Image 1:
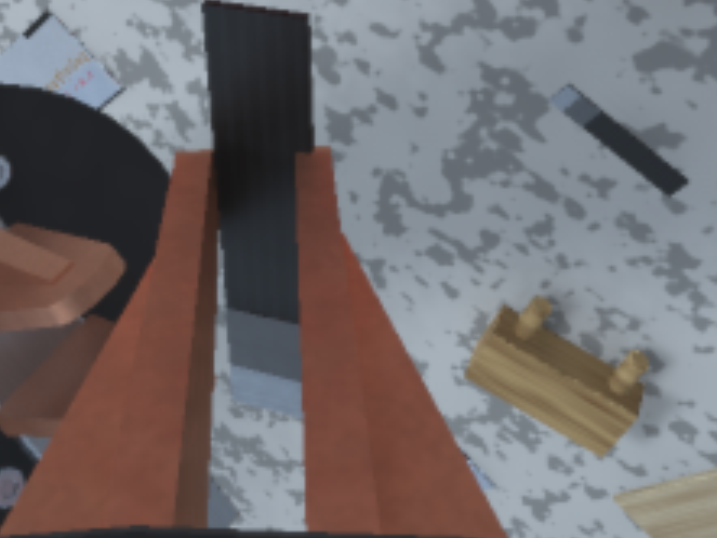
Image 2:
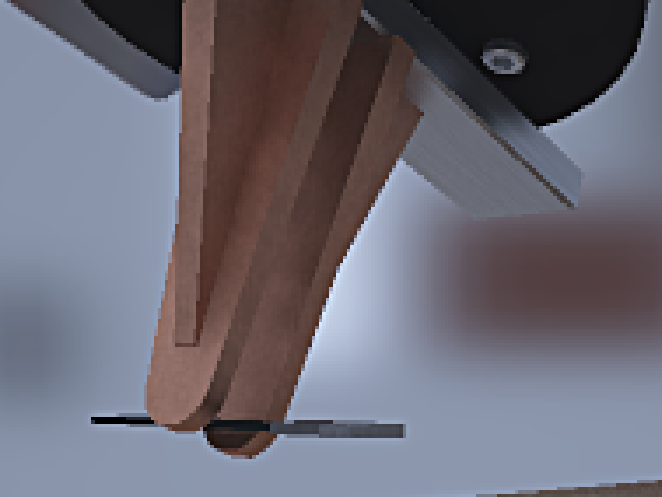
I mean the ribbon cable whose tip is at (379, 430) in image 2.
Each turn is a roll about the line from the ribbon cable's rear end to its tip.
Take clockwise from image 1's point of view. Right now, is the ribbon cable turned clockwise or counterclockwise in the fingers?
Clockwise
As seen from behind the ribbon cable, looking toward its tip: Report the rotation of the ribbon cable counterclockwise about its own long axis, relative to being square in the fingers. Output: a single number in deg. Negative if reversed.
-19.2
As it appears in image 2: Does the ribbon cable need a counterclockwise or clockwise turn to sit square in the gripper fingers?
Clockwise
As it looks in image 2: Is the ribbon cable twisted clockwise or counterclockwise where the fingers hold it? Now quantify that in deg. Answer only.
19.2 degrees counterclockwise
